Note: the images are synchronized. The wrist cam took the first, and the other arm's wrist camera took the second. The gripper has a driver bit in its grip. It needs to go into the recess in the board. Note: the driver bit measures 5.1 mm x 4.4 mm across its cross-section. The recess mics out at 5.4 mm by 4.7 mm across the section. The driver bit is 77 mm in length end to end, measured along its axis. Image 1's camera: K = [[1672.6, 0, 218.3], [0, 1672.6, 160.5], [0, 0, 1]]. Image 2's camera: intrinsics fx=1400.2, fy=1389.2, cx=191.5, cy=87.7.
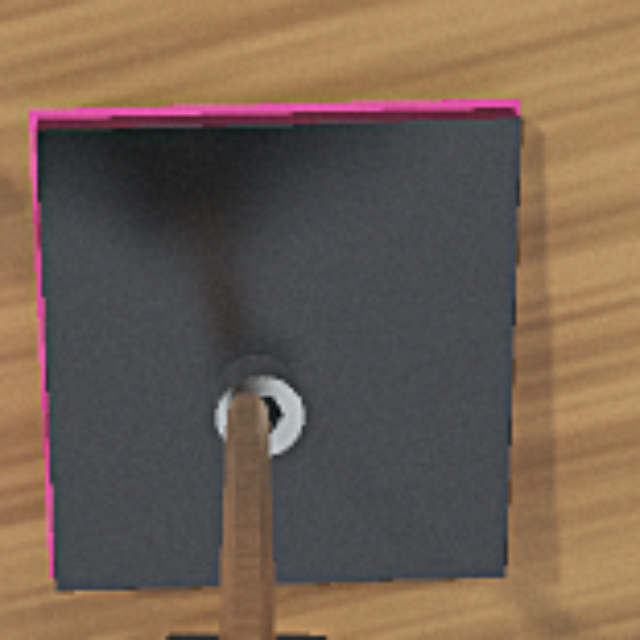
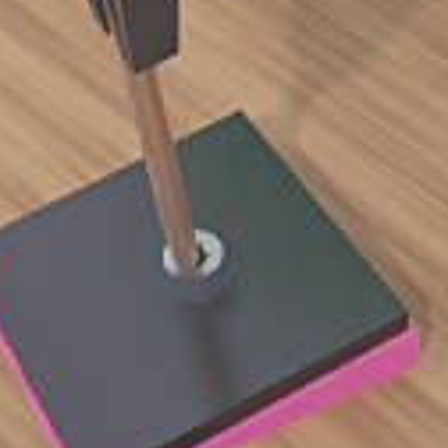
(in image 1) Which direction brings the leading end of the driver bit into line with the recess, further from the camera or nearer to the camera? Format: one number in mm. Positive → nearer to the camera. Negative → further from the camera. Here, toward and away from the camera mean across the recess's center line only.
-2.0

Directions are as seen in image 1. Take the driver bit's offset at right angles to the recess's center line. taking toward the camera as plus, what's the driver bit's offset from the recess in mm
+2.0 mm

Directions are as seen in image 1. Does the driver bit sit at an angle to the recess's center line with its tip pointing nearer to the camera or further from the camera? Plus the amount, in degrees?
Further, 1°

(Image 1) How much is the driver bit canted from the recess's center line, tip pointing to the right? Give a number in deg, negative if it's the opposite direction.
+3

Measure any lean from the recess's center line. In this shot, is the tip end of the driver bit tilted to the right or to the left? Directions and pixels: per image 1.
It's tilted to the right.

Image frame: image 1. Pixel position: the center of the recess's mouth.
(260, 417)

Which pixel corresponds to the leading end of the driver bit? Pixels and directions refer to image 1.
(247, 409)

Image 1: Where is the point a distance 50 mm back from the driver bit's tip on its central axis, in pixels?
(247, 626)

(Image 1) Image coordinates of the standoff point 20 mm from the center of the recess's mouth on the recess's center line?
(271, 492)

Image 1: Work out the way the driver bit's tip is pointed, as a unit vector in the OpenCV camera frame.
[0.02, -0.25, 0.97]

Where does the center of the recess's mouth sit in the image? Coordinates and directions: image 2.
(192, 254)

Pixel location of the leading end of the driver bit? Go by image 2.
(185, 258)

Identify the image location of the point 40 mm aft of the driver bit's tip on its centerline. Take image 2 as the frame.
(148, 109)

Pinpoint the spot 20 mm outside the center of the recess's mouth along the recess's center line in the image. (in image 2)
(174, 180)

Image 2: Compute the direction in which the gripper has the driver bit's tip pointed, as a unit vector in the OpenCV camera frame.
[0.14, 0.65, 0.74]

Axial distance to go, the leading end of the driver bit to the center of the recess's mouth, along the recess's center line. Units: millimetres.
1.9 mm

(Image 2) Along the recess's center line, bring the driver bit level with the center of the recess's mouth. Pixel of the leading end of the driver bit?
(187, 265)

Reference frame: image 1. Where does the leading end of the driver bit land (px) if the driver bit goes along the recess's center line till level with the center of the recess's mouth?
(246, 403)

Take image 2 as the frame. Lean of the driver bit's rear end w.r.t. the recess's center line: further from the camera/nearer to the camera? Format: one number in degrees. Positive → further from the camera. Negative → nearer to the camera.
-3

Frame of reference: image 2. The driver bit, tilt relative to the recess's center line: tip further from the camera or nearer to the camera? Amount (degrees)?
Further, 3°
